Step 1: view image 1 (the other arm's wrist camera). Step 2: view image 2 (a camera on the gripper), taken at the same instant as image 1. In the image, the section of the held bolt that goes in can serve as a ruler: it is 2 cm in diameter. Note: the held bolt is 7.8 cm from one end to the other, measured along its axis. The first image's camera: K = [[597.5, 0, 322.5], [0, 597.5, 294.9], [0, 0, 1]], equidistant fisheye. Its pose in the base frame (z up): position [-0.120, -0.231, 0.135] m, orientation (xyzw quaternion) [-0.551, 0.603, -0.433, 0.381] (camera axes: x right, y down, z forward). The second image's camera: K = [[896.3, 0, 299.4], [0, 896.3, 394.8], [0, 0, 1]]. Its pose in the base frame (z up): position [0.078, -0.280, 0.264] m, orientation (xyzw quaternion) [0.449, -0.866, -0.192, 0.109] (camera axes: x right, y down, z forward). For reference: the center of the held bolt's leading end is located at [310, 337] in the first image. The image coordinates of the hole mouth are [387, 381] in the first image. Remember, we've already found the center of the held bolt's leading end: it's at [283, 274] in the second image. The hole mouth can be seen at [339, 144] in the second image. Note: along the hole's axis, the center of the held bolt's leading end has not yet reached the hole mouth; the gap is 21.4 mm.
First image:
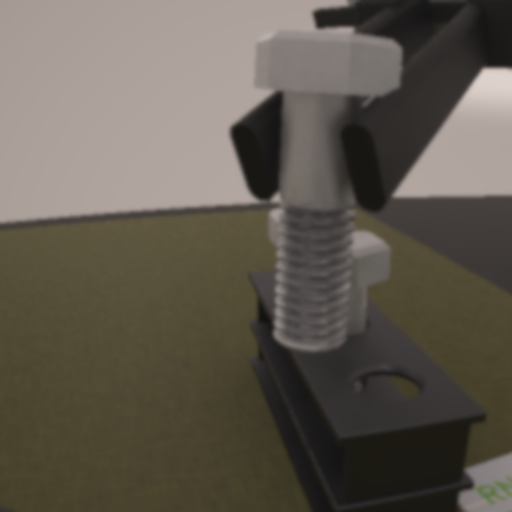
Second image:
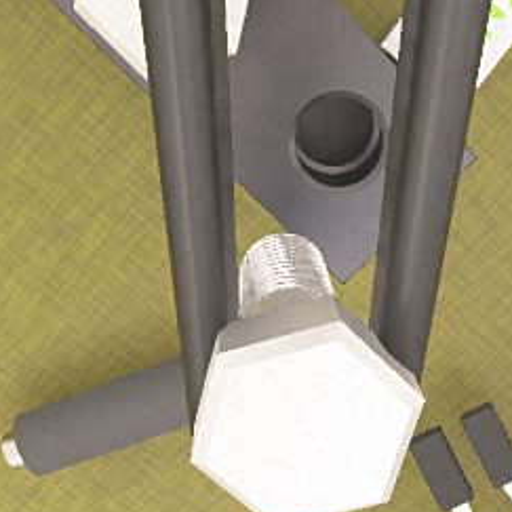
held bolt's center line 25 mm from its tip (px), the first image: [315, 248]
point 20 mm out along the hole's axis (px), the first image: [391, 321]
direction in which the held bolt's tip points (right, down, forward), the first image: [-0.06, 0.93, 0.36]
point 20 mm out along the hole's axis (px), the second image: [344, 160]
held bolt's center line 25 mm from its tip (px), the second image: [289, 312]
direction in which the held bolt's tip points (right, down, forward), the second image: [-0.06, -0.43, 0.90]
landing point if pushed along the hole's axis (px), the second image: [283, 247]
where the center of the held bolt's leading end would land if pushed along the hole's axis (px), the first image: [309, 405]

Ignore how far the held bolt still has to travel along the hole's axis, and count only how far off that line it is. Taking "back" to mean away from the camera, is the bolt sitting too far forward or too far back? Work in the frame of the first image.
too far forward

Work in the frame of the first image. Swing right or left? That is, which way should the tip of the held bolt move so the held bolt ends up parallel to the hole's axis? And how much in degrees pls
2° right

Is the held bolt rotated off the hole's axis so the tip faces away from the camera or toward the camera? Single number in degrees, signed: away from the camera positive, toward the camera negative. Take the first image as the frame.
1

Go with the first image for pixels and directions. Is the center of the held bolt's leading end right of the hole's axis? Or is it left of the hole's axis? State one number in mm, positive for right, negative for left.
-22.8

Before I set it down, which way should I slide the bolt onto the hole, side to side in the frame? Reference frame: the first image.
Right

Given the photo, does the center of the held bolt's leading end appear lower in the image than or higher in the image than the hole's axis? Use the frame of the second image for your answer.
lower
